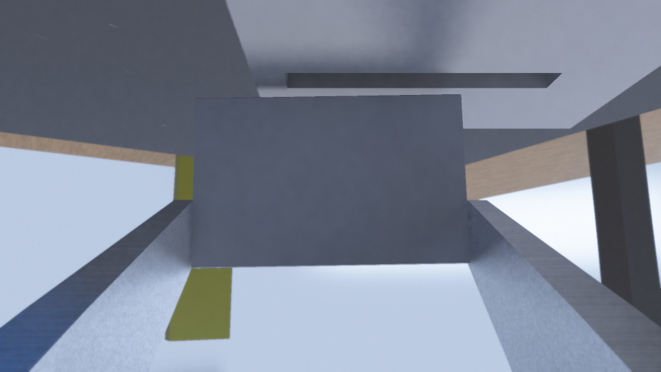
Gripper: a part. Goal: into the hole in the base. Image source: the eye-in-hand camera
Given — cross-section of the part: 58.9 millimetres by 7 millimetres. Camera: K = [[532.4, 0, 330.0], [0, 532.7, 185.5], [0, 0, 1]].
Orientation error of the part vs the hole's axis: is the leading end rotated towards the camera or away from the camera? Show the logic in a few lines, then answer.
If it were straight, the part would be seen about 69° from end-on
It's seen about 72° from end-on
Its tail end leans 72 - 69 = 3° away from the camera, so its leading end points towards the camera
=> towards
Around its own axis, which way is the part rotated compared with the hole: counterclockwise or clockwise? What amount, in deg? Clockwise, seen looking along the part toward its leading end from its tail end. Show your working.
Across its leading end, its midline runs from (199, 102) to (457, 98)
Matched to the hole, that would run from (199, 102) to (457, 98)
So it's rolled about 0°
=> 0°
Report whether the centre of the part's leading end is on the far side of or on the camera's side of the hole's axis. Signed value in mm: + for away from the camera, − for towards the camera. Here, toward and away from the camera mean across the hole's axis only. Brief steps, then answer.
Leading end at (328, 100), hole at (420, 80)
Gap along the axis ≈ 3.9 mm
Pushed straight in, it lands at (328, 84)
Its miss has a component of 0.9 px away from the camera
Scale that way ≈ 1.71 px/mm
Offset = 0.9 / 1.71 = 0.5 mm
=> 0.5
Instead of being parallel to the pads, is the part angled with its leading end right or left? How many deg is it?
1° left
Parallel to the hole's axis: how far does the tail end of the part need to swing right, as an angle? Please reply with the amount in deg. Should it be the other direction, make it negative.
-1
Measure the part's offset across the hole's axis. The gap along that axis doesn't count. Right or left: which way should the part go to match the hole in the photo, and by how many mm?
Right, 20.8 mm
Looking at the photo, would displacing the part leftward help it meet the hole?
No
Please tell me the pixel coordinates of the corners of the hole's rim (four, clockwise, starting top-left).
(284, 73), (562, 73), (546, 88), (287, 88)
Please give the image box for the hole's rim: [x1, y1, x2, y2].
[284, 73, 562, 88]
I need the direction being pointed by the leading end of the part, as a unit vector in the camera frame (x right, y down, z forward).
[-0.02, -0.99, 0.15]
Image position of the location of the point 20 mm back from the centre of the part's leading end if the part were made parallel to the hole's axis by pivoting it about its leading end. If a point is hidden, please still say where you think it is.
(328, 186)
